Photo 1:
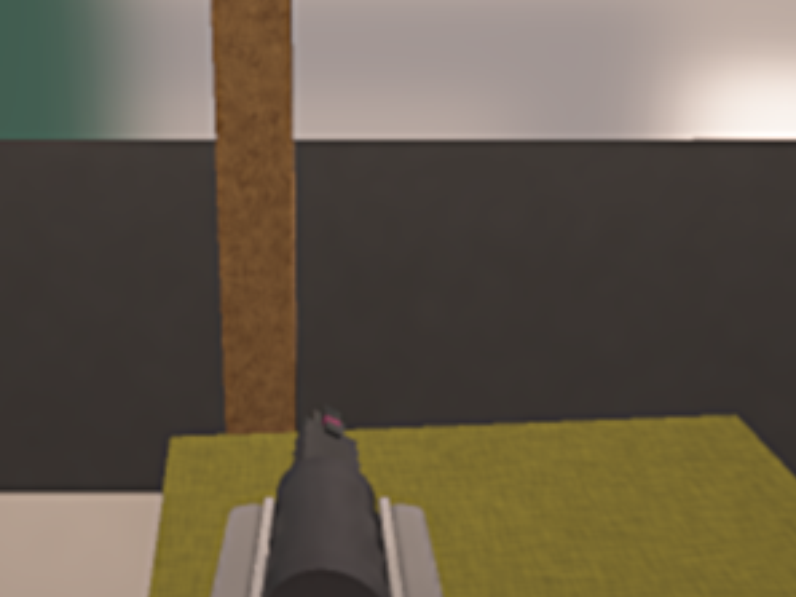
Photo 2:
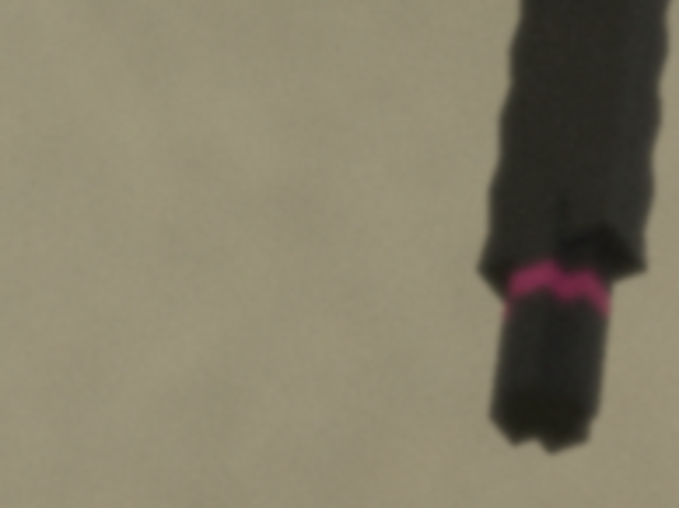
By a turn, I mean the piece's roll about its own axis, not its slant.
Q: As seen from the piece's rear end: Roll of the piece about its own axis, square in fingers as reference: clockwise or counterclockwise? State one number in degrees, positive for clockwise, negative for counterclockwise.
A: 26

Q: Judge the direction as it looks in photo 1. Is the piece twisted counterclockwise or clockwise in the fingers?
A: Clockwise

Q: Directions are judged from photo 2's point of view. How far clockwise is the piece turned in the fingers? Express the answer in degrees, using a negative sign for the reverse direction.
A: -26
